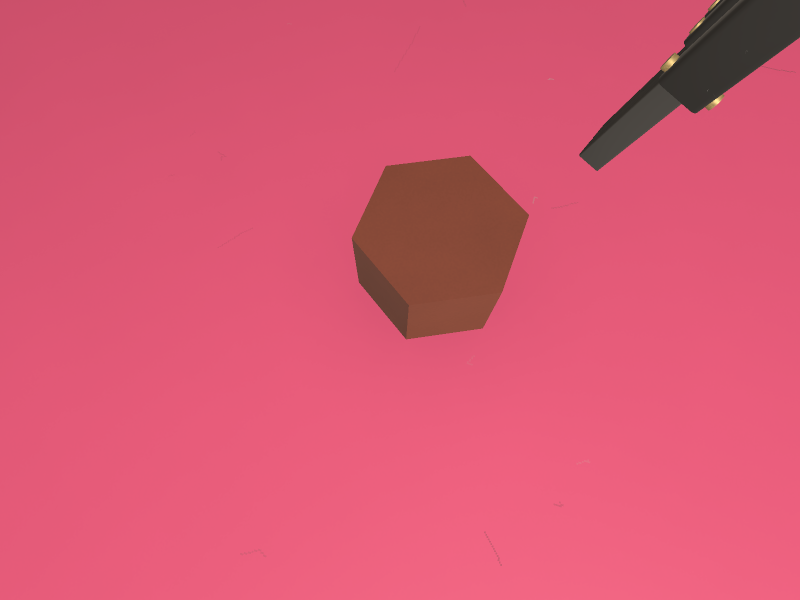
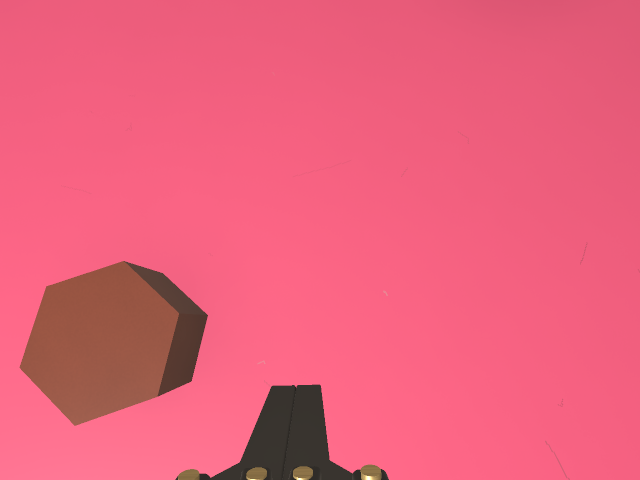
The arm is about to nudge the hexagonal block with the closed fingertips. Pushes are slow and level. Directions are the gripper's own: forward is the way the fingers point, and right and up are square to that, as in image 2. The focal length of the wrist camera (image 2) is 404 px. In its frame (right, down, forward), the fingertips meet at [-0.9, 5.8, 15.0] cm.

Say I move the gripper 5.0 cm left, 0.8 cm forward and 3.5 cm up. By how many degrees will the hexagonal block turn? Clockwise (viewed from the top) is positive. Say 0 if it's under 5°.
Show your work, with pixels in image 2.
The push goes from [296, 397] to [165, 301].
In image 2, it goes mostly left.
The center of mass is at [125, 338]. Projected to the push's height, it's at [116, 338].
The push's line passes above the center of mass.
Pushing left, above the center of mass, turns it counterclockwise.
Answer: -26

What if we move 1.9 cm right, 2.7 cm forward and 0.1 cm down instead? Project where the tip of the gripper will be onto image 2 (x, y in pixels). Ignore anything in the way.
[342, 373]

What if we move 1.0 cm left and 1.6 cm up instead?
[266, 355]

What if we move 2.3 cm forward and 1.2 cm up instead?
[298, 347]

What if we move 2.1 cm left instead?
[240, 398]

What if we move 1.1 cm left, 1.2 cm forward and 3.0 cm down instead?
[273, 459]
